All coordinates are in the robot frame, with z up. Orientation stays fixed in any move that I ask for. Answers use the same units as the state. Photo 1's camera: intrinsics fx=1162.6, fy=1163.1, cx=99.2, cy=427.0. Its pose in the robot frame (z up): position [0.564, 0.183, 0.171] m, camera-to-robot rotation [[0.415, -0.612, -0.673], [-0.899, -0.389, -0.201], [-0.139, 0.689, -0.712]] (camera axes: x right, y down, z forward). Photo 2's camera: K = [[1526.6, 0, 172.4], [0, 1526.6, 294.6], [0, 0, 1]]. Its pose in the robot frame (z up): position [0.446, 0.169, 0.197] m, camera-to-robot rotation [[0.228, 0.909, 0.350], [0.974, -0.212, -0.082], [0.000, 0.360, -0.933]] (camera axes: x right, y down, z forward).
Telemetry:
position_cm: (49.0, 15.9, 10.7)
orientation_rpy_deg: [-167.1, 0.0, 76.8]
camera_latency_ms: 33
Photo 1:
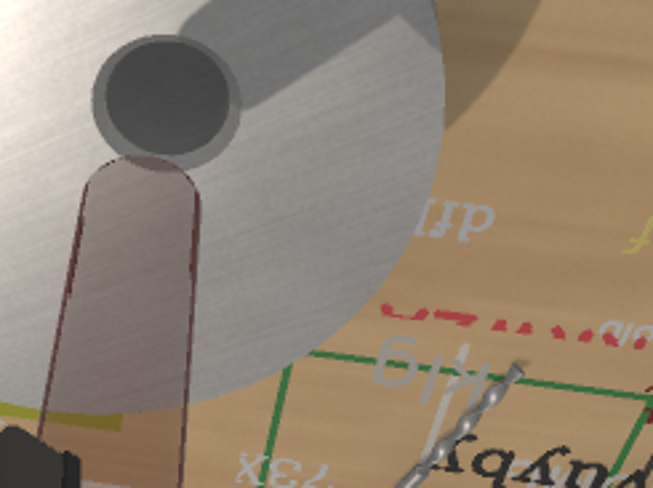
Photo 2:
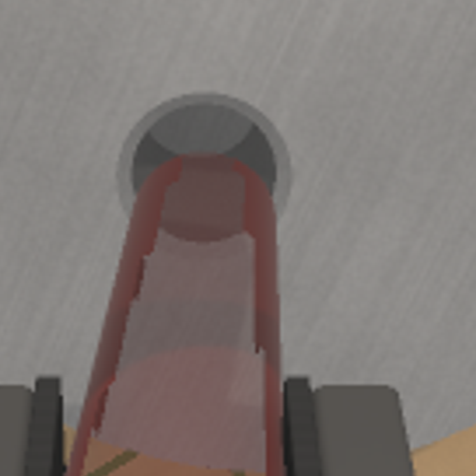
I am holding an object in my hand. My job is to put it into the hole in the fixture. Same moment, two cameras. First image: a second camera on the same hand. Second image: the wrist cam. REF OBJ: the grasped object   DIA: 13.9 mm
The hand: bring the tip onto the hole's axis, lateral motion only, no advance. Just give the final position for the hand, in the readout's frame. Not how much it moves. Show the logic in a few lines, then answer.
Now at (49.0, 15.9, 10.7)
Move by (0.2, 0.0, 0.0)
x: 49.0 + 0.2 = 49.2
y: 15.9 + 0.0 = 15.9
z: 10.7 + 0.0 = 10.7
Answer: (49.2, 15.9, 10.7)
